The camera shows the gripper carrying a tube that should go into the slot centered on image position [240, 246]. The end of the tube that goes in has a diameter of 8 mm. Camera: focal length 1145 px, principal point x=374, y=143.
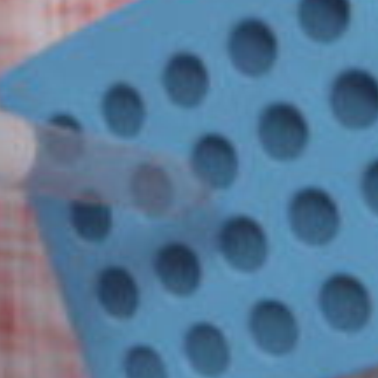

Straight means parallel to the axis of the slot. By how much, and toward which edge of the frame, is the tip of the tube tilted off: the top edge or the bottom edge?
14° toward the bottom edge

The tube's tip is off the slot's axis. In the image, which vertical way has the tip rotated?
Down

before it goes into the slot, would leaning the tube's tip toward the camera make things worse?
no

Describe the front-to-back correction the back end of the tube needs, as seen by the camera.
Leaning away from the camera

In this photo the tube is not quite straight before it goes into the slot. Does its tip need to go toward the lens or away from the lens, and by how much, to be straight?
Toward the lens, 5°

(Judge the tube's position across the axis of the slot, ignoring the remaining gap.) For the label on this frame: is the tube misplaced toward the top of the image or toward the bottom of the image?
Top

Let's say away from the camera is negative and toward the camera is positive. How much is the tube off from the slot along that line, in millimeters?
+8.3 mm

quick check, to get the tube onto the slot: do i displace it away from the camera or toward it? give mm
away from the camera, 8.3 mm

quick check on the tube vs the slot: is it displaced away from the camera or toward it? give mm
toward the camera, 8.3 mm
